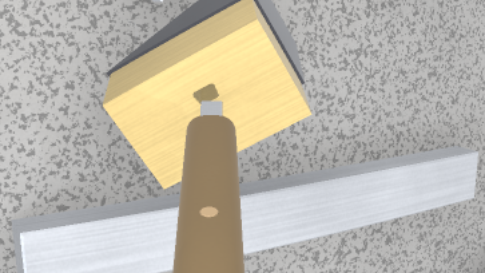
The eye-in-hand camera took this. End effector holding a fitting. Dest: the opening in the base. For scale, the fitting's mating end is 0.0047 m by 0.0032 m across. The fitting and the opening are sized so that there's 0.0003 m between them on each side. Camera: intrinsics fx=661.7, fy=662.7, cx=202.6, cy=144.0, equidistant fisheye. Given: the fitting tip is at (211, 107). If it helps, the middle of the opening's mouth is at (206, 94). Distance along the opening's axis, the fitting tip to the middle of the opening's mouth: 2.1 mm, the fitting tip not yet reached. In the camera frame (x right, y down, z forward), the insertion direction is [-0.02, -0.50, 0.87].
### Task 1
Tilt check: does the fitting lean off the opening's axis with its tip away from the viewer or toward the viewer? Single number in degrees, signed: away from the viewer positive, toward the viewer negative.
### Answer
+4.5

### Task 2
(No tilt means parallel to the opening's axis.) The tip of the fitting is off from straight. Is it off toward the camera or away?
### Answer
away

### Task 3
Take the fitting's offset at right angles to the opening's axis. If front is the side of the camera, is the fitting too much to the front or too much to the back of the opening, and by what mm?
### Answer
Too much to the back, 2.0 mm.

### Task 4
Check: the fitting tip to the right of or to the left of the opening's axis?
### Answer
Right

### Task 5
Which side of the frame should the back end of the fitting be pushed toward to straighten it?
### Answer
Right

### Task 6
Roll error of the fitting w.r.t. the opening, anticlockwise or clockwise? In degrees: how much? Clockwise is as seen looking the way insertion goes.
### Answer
29.6 degrees clockwise

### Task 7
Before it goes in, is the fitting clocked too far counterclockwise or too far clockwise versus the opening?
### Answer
clockwise
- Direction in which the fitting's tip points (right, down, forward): [0.02, -0.43, 0.90]
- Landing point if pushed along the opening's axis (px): (211, 102)
